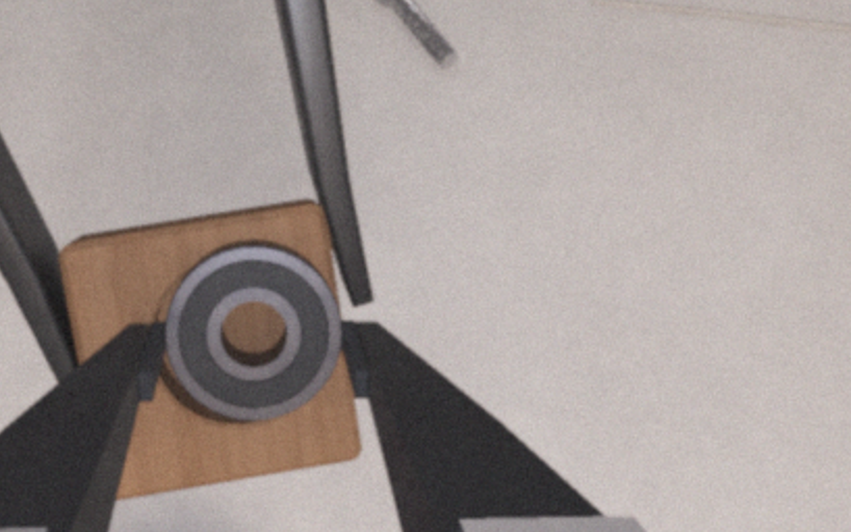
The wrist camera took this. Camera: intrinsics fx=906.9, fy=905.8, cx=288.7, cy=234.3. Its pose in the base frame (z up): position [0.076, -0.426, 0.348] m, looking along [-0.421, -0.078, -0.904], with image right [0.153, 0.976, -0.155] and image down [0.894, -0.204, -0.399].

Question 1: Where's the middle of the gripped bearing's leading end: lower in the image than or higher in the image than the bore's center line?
Higher
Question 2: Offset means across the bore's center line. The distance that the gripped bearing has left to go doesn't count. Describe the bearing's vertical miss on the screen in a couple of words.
Too far up
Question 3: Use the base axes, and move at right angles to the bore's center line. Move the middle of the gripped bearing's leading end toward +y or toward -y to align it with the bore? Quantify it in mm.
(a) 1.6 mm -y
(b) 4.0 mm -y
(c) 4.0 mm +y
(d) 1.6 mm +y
b
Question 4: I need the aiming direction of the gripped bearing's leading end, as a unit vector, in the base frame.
[-0.51, -0.10, -0.85]
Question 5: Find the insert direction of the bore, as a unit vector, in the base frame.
[-0.53, -0.10, -0.84]
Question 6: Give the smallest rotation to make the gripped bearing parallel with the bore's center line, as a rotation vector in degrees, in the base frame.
[0, 1, 0]
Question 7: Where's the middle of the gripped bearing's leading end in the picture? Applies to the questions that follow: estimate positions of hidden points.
[253, 321]
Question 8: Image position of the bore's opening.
[236, 343]
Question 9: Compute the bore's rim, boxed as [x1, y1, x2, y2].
[151, 259, 321, 425]
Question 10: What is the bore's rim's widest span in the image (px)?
170 px
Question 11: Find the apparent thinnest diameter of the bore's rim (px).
165 px
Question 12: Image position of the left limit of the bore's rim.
[151, 344]
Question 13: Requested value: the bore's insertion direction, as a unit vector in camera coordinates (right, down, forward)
[-0.05, -0.12, 0.99]
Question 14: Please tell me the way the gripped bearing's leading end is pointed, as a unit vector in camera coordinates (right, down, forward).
[-0.04, -0.10, 0.99]
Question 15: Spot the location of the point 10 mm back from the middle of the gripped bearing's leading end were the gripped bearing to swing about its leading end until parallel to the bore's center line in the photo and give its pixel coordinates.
[254, 333]
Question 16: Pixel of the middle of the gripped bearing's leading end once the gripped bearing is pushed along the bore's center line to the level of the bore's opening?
[253, 321]
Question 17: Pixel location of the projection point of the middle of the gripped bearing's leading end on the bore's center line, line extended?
[236, 343]
